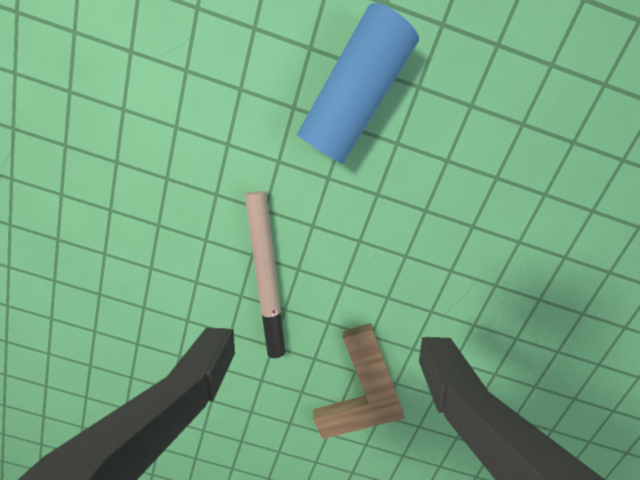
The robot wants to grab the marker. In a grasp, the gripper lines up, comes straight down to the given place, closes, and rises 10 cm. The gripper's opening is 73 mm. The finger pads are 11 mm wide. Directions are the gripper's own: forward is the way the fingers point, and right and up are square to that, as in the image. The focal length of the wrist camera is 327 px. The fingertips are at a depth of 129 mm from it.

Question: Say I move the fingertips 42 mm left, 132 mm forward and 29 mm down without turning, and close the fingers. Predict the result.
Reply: It's held firmly, and lifts cleanly.

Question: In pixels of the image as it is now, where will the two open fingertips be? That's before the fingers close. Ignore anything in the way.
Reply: (232, 273) and (322, 276)

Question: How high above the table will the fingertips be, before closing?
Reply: 7 mm
